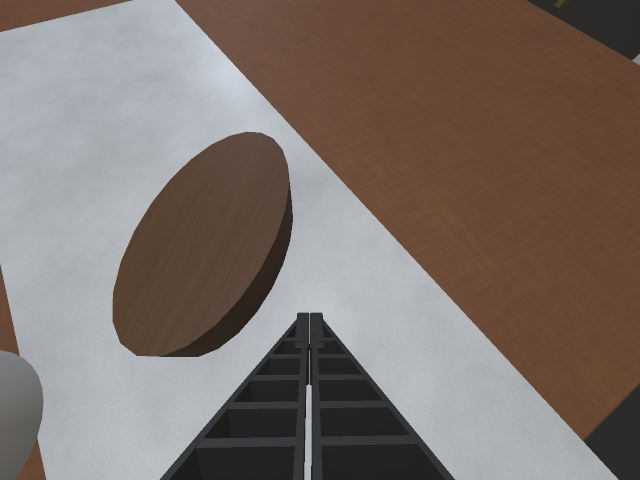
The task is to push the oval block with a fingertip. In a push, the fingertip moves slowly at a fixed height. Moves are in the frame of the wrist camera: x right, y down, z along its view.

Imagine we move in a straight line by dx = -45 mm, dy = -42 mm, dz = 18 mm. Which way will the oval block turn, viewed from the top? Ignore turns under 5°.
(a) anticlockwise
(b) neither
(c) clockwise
b

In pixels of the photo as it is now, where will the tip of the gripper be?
(229, 242)
